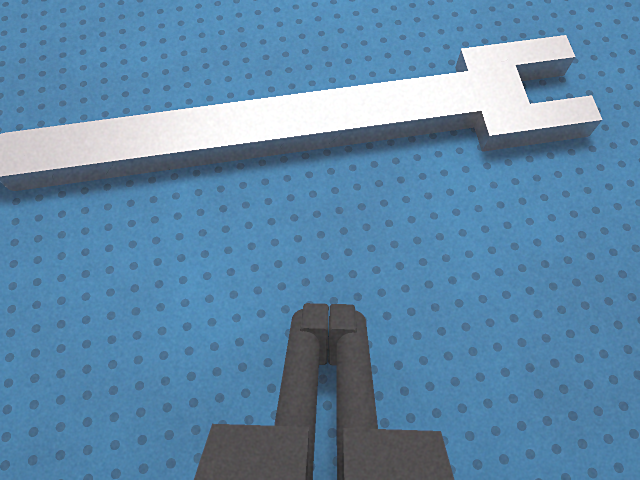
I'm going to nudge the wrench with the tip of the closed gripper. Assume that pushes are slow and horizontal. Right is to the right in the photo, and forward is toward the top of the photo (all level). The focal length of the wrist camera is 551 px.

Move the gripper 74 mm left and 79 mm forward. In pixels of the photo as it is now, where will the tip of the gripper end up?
(129, 114)

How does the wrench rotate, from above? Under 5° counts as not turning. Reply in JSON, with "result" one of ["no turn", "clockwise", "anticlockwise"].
{"result": "clockwise"}
